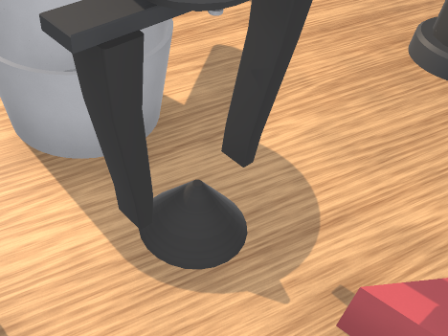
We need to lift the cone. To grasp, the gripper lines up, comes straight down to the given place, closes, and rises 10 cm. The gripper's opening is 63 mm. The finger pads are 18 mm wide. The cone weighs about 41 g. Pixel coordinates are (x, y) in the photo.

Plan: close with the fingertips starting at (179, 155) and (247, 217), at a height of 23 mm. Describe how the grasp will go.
It slips out of the fingers as they lift.
